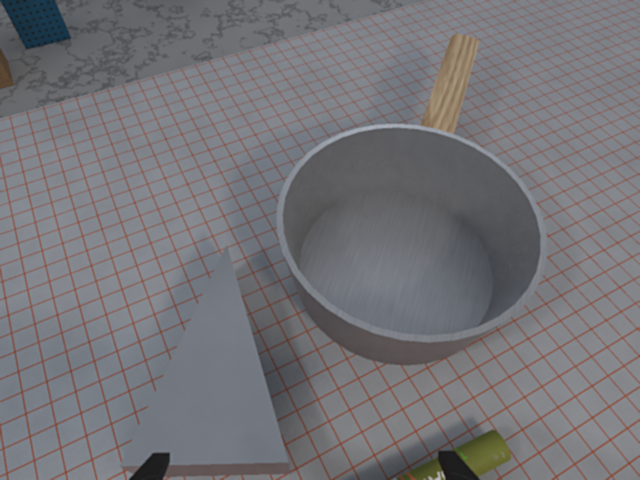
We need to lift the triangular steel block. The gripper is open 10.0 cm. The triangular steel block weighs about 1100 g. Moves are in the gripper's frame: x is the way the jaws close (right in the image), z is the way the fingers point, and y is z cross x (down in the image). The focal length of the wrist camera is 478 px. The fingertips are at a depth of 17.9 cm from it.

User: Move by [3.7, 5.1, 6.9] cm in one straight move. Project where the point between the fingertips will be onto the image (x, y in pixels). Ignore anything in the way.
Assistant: [373, 459]

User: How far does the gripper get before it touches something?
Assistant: About 4.5 cm

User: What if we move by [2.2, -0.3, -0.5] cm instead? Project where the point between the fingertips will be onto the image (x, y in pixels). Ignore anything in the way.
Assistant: [365, 456]
